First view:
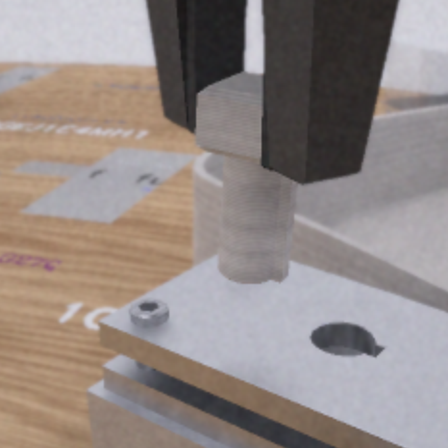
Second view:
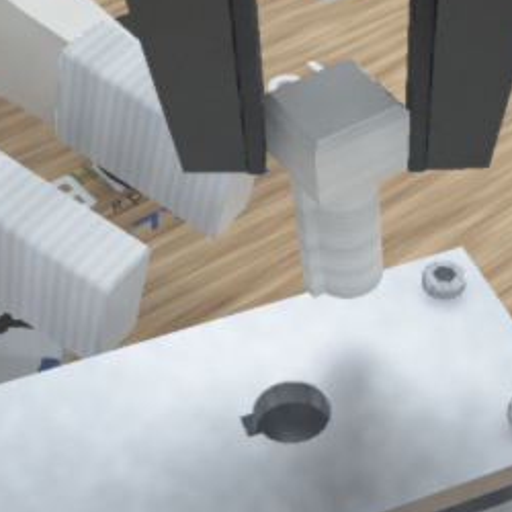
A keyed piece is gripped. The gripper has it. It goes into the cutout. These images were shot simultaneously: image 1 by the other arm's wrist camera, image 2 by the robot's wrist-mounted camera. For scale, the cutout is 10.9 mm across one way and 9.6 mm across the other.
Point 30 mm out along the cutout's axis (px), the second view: [278, 227]
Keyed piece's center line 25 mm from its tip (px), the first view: [261, 94]
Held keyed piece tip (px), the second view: [348, 275]
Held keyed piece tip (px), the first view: [247, 271]
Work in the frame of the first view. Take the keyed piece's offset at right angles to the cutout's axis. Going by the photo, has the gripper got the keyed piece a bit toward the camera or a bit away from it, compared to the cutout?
A bit toward the camera, 1.9 mm.
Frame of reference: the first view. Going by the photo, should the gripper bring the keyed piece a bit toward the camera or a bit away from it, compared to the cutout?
A bit away from the camera, 1.9 mm.
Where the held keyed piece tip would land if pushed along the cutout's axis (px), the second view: [348, 335]
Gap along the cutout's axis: 10.8 mm
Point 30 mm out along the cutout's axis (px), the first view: [361, 138]
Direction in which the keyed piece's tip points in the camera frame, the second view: [0.05, 0.61, 0.79]
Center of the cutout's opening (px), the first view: [343, 338]
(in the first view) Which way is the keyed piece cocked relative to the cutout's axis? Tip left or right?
Left
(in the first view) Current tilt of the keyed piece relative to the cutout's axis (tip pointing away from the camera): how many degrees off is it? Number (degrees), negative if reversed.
1.8
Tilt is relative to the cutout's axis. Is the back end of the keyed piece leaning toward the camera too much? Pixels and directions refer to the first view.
Yes
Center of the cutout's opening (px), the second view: [291, 410]
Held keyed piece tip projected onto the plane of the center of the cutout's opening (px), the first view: [246, 338]
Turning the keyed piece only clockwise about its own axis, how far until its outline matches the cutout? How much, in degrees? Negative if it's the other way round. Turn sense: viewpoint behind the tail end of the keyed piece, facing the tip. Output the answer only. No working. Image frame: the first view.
9.7
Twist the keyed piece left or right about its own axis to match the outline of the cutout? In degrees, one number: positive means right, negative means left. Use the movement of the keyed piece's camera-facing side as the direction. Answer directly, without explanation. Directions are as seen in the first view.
-9.7
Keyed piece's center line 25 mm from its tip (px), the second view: [334, 108]
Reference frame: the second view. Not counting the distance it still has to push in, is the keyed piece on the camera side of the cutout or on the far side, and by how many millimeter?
On the far side, 12.1 mm.
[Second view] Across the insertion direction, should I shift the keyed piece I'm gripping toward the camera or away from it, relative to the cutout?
I should shift it toward the camera.
